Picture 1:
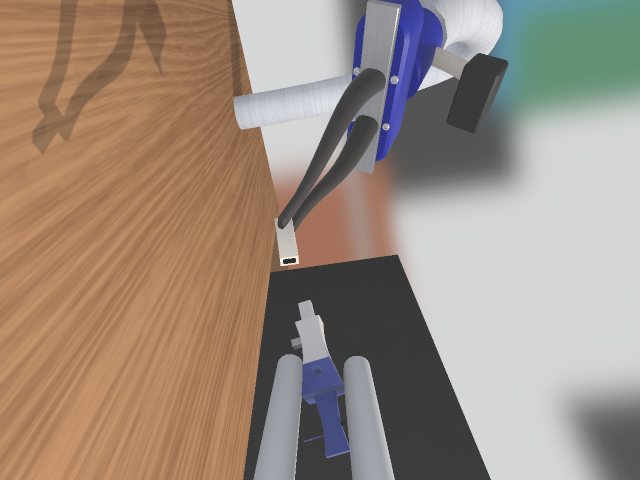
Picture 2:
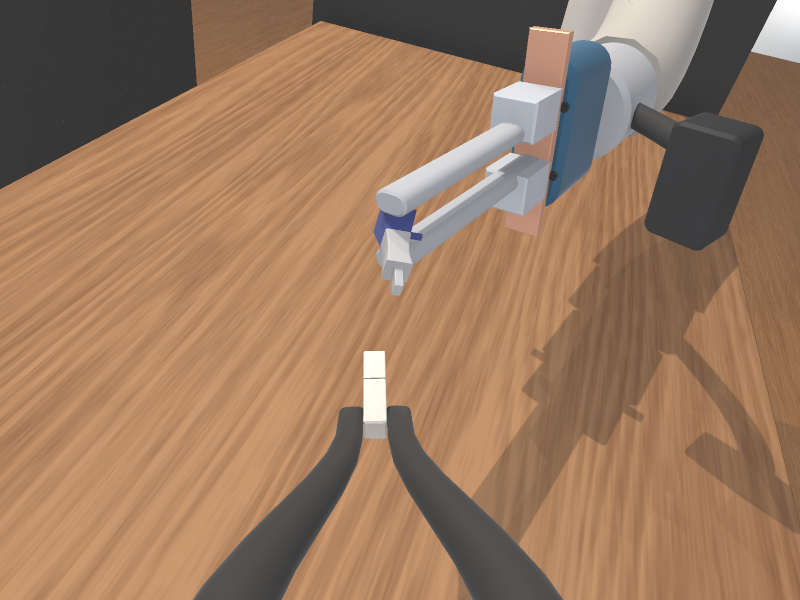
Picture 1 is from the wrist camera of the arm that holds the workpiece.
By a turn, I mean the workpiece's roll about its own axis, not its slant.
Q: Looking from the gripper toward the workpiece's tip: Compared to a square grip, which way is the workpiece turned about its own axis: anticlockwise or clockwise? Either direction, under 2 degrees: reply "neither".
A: Anticlockwise
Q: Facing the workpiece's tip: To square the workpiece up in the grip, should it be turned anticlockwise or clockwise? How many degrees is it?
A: Anticlockwise, 13 degrees
